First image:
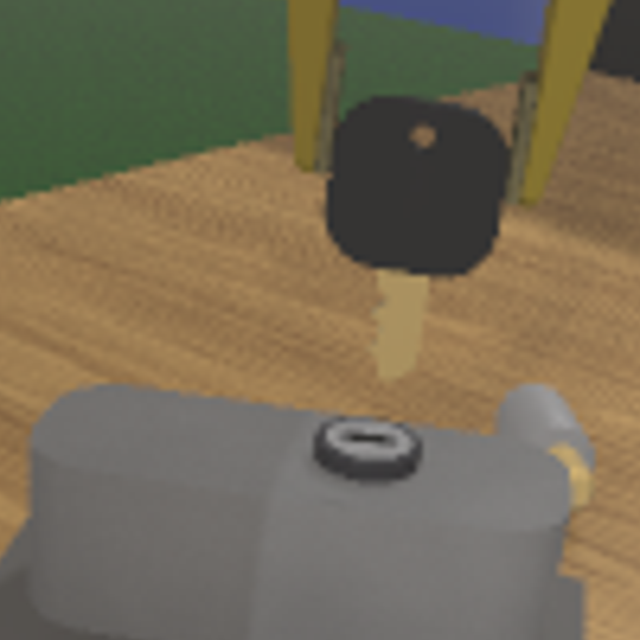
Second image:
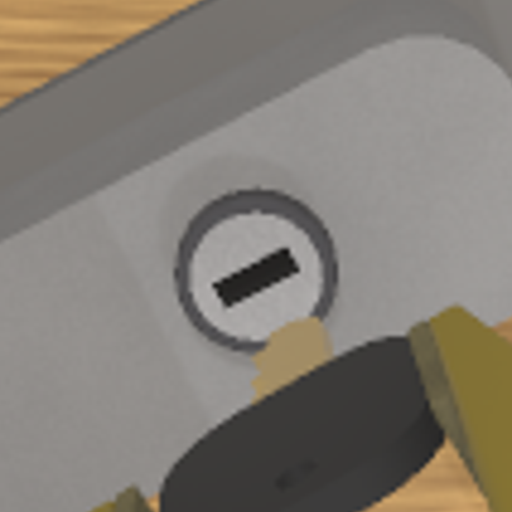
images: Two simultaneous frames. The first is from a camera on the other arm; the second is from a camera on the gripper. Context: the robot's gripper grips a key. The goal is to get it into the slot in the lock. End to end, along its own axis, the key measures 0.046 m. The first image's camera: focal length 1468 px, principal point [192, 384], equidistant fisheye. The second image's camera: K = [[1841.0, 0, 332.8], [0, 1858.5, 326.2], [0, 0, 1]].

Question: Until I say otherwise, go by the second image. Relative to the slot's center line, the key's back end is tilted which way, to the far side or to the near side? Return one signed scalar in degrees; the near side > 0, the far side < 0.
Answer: 1
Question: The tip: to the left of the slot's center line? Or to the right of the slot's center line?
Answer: Right
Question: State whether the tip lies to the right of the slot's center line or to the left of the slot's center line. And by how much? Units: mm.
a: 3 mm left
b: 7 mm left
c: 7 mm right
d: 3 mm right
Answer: d
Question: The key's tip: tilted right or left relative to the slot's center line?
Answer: Left
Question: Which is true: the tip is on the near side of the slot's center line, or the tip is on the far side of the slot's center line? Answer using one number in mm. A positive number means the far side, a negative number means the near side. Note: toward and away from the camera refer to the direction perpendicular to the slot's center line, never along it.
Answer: 2
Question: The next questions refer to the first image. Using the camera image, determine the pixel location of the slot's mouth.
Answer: [369, 438]
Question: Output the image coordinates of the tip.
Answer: [386, 376]
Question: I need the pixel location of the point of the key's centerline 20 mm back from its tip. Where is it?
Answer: [404, 261]
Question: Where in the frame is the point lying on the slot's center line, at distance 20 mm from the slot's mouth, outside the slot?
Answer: [381, 327]
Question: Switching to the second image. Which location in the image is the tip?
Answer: [286, 337]
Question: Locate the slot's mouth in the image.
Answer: [256, 277]
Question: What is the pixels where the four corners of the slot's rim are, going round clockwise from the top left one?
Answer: [211, 284], [287, 245], [300, 270], [225, 309]
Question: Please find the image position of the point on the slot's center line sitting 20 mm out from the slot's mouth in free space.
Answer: [253, 338]
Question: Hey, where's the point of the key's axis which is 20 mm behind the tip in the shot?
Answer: [295, 405]
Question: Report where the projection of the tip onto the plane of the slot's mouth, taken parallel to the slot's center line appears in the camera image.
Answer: [286, 297]
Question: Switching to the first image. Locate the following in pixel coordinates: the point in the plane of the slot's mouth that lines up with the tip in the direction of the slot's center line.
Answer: [377, 449]
